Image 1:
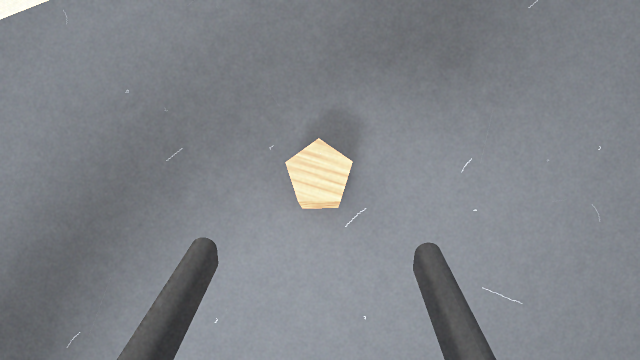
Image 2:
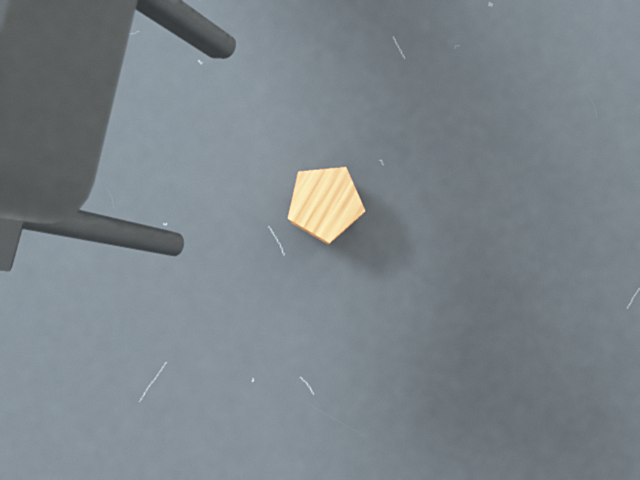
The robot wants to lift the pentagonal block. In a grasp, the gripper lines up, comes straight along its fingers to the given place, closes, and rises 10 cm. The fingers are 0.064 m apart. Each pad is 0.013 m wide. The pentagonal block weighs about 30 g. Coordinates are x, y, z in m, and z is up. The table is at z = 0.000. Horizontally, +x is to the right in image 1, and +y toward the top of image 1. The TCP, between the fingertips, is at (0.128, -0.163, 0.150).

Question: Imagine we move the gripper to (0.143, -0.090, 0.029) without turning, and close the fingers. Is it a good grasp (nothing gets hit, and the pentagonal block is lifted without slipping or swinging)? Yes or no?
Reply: No

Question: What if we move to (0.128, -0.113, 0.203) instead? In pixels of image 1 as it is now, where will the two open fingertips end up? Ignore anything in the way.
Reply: (163, 26) and (458, 30)

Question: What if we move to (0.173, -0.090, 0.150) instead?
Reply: (353, 45) and (532, 48)
